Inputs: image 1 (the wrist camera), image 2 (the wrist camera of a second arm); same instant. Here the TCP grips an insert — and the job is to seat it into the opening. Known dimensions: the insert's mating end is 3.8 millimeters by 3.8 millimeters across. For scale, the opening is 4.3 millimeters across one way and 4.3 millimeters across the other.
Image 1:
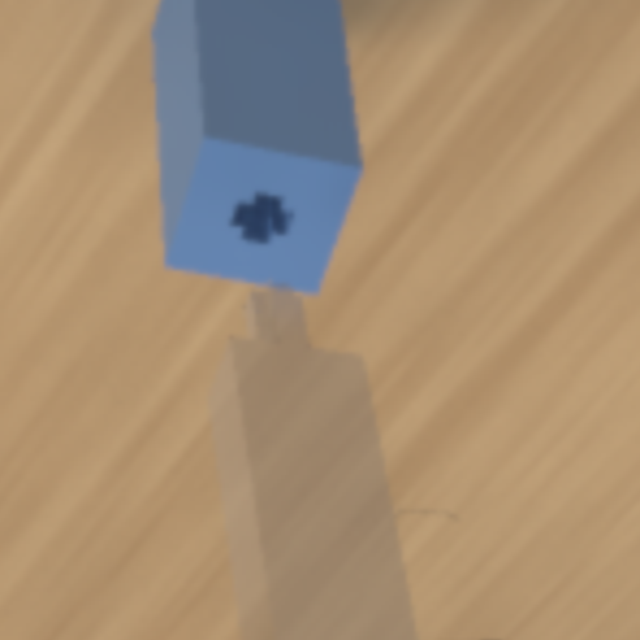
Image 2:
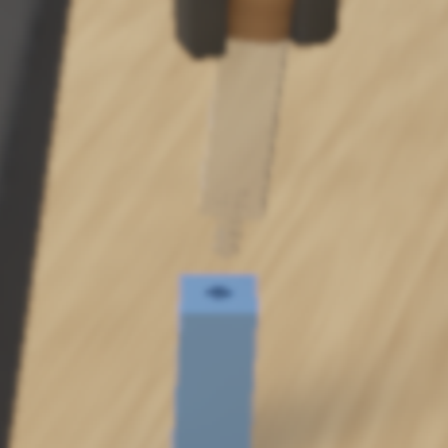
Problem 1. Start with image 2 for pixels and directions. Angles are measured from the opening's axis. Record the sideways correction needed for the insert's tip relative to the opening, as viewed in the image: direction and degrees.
Right, 3.9°
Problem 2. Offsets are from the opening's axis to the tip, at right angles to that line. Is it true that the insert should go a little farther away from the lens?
Yes
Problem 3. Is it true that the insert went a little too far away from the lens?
No
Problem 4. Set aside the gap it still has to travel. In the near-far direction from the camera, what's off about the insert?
It's too near the camera.
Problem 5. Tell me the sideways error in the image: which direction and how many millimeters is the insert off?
Right, 0.7 mm
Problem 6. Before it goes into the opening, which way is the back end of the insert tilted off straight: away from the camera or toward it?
The back end is tilted 2.1° toward the camera.
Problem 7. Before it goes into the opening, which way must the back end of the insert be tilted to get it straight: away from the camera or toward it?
The back end must be tilted 2.1° away from the camera.
